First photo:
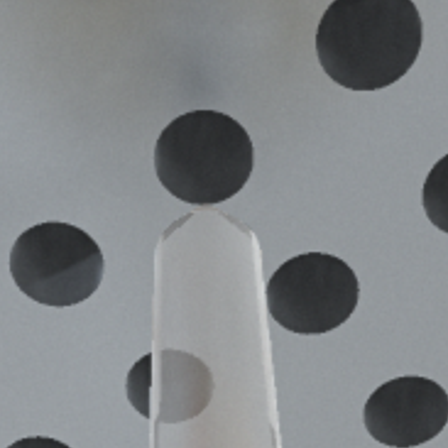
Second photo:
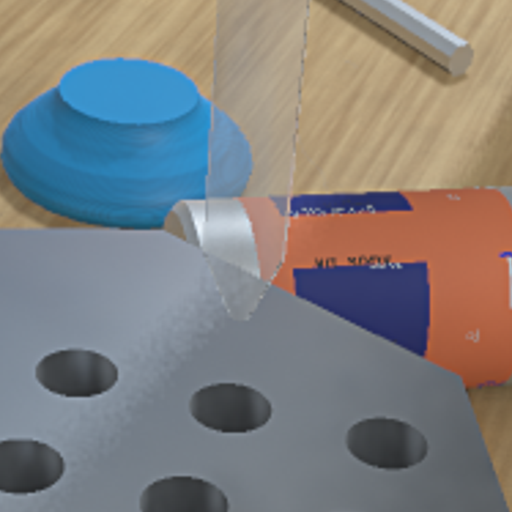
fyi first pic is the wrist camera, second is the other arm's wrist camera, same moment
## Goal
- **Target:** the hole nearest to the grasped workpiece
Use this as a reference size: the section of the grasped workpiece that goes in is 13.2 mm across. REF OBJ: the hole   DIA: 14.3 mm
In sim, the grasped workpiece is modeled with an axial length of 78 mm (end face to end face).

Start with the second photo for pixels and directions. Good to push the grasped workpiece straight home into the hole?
Yes. It's lined up and straight, so push it straight in.
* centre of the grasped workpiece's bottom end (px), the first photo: (206, 215)
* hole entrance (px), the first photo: (203, 158)
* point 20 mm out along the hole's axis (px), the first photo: (206, 223)
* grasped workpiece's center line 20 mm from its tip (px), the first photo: (209, 292)
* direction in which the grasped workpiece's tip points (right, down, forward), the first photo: [0.00, -0.64, 0.77]
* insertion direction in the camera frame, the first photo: [0.00, -0.64, 0.77]
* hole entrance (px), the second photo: (230, 407)
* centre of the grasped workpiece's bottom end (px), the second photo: (239, 315)
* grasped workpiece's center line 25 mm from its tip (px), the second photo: (250, 178)
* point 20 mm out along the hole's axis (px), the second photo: (238, 308)
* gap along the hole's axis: 18.5 mm
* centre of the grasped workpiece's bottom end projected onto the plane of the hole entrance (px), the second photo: (232, 407)
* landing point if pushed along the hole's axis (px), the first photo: (203, 156)
